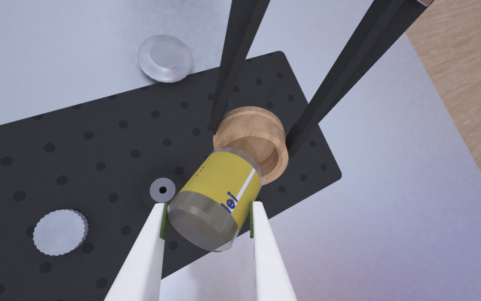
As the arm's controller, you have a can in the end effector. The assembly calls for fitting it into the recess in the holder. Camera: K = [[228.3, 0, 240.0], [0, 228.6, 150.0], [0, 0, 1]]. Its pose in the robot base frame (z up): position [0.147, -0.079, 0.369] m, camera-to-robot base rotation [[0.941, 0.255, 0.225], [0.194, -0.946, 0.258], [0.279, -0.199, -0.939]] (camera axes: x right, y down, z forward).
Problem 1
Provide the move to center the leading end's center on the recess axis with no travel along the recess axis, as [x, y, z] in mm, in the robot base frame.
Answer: [9.0, -0.4, -0.5]

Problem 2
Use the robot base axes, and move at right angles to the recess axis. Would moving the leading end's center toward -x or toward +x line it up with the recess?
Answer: +x

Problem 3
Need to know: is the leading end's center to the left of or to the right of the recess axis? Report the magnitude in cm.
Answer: left, 0.8 cm

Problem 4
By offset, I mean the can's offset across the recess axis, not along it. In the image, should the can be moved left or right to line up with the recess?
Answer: Right

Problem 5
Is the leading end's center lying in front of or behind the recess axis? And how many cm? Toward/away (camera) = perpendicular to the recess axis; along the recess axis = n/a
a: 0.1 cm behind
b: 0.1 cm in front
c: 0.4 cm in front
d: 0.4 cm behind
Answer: c

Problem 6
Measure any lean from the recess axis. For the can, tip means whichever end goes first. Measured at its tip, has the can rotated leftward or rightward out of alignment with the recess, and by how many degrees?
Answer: Rightward, 25°

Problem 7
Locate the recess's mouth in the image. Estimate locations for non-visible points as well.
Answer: x=250, y=162

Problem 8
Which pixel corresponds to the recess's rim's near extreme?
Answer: x=250, y=139

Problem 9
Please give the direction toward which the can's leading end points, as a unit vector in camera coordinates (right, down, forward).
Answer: [0.42, -0.60, 0.68]

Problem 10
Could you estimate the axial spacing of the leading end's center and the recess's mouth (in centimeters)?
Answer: 0.9 cm

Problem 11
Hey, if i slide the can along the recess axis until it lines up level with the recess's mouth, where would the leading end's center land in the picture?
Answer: x=237, y=157

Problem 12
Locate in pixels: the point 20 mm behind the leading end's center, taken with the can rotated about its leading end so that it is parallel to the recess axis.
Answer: x=237, y=195
